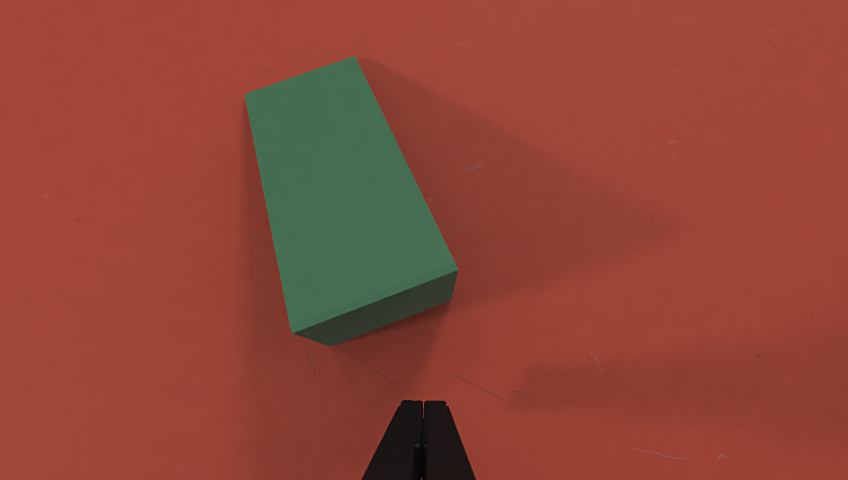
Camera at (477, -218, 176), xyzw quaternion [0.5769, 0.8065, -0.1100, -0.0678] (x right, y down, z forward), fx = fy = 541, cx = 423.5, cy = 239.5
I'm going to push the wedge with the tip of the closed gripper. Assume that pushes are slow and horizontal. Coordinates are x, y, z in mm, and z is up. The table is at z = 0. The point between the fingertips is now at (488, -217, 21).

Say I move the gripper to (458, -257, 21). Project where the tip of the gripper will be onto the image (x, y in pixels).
(328, 274)

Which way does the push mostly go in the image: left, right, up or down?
up

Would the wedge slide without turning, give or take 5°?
No

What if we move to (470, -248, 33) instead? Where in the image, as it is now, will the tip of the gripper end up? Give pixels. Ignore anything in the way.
(334, 317)

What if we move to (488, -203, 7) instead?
(469, 435)

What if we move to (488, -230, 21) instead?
(377, 405)
